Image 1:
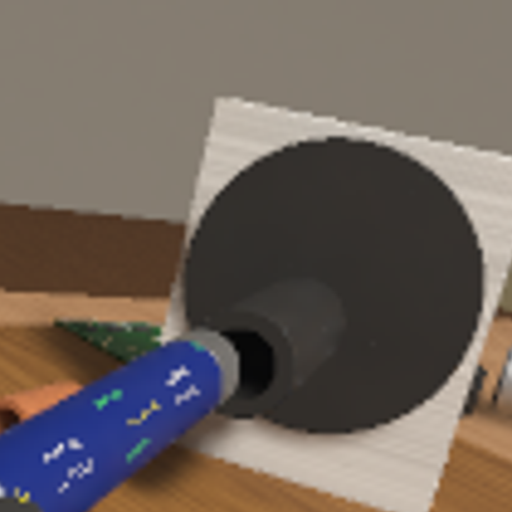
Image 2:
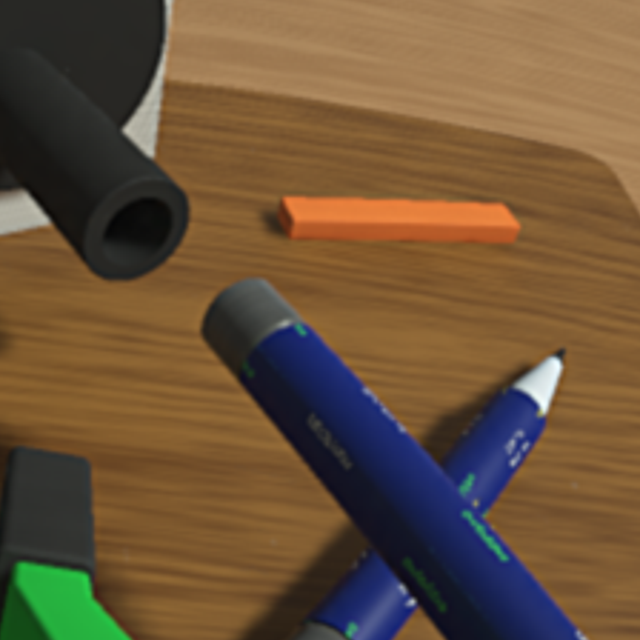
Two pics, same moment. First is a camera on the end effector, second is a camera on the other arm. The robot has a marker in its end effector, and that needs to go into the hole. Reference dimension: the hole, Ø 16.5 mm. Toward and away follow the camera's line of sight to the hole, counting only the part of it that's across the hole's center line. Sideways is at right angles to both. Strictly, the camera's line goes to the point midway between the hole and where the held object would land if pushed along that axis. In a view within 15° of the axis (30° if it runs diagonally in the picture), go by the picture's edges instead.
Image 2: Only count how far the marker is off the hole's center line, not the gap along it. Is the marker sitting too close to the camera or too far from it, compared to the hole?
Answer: Too close
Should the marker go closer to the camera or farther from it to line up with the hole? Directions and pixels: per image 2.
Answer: Farther
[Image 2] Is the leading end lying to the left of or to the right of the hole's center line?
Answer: Right
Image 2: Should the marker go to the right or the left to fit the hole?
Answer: It should go to the left.
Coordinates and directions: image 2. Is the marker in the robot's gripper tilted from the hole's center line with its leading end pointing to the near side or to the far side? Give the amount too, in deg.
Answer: 0°
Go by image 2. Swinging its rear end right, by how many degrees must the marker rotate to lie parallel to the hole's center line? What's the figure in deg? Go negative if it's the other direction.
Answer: 0
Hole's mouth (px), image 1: (240, 364)
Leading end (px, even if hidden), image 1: (202, 367)
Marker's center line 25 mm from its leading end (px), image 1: (164, 393)
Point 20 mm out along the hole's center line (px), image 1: (217, 380)
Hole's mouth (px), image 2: (138, 231)
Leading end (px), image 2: (235, 311)
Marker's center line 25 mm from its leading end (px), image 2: (316, 402)
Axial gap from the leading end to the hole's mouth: 35 mm
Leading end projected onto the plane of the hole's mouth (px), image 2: (139, 208)
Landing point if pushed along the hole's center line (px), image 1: (244, 340)
